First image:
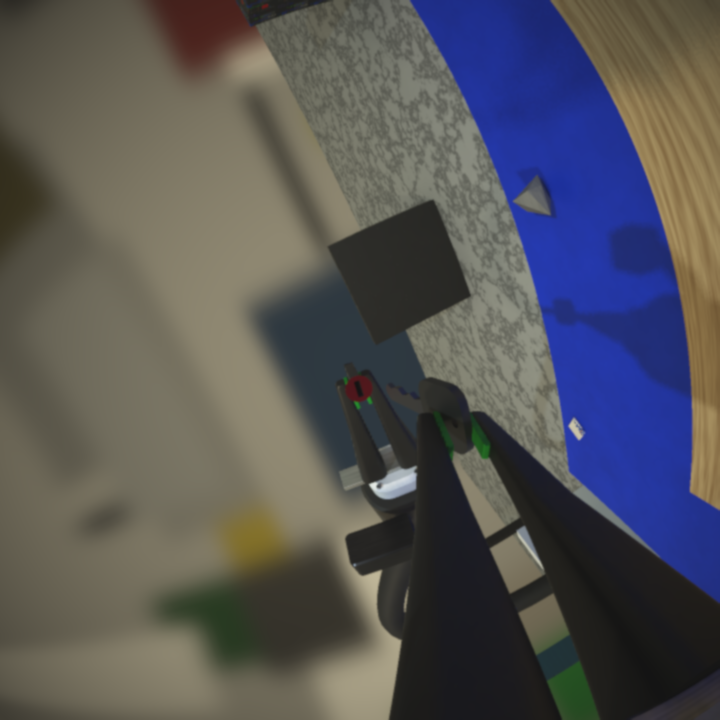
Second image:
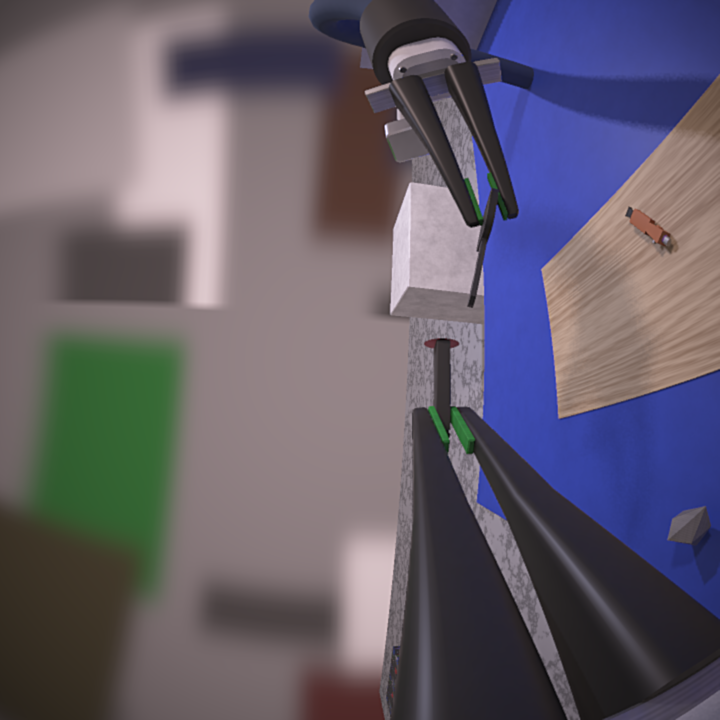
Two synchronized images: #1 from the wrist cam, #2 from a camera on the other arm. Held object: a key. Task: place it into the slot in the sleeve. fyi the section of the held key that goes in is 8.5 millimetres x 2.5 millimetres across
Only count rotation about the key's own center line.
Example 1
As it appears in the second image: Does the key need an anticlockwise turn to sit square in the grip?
Yes
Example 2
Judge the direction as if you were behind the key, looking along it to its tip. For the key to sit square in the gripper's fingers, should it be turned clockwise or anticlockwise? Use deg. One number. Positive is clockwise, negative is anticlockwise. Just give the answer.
15.9
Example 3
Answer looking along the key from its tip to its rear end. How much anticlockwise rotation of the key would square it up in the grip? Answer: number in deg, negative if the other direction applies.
15.9
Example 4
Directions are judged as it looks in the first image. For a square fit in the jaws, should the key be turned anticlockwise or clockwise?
Clockwise
